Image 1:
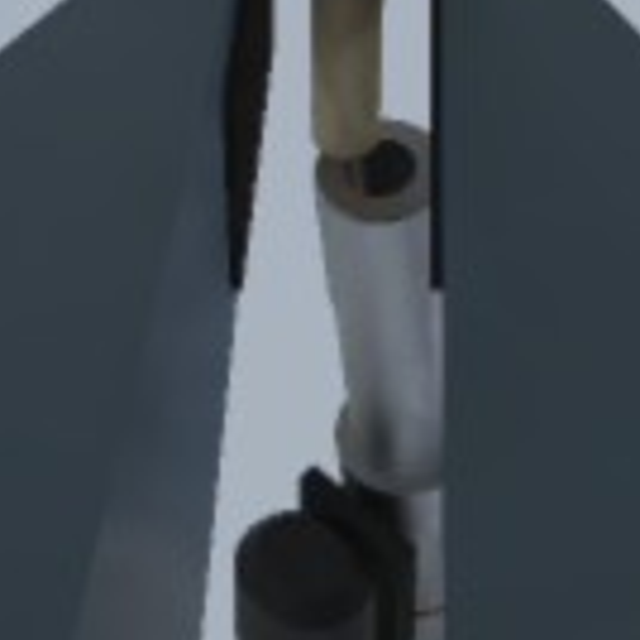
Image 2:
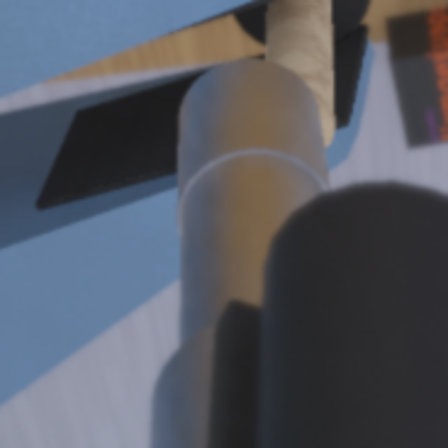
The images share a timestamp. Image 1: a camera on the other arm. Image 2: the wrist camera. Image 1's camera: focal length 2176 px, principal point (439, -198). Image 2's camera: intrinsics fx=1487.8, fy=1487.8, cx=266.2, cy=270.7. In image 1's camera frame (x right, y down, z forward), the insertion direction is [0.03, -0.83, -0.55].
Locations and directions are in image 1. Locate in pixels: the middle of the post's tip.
(345, 133)
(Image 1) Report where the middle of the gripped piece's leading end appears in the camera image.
(379, 167)
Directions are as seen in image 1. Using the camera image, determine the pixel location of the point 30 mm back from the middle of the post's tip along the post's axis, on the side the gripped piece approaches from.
(342, 398)
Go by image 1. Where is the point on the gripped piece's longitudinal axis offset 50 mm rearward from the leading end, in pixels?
(419, 531)
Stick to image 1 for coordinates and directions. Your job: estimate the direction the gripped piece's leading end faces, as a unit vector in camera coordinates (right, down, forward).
[-0.06, -0.77, -0.64]
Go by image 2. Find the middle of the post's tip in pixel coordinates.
(298, 130)
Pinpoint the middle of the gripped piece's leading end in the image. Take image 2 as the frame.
(249, 121)
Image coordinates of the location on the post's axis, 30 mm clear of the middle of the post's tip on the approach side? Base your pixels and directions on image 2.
(297, 418)
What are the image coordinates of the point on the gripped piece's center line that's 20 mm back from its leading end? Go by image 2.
(259, 268)
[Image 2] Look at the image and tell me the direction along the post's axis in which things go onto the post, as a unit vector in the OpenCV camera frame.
[0.02, -0.65, 0.76]
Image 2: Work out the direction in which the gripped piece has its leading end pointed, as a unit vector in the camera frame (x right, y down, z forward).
[-0.04, -0.55, 0.84]
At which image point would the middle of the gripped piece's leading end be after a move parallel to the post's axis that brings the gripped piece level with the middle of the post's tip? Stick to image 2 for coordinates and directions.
(249, 115)
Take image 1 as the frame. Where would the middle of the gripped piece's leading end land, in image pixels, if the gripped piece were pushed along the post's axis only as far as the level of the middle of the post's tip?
(379, 159)
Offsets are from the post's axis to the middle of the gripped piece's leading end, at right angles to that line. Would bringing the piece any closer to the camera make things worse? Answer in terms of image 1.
Yes
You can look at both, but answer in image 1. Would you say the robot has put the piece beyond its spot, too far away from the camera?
No
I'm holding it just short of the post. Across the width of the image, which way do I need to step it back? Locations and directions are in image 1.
To the left.
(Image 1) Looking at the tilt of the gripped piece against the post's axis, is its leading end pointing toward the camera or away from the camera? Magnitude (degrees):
toward, 6°
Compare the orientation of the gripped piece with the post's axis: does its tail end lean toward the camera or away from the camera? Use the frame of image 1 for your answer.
away
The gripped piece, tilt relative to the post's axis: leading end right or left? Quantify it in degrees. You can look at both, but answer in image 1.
left, 5°
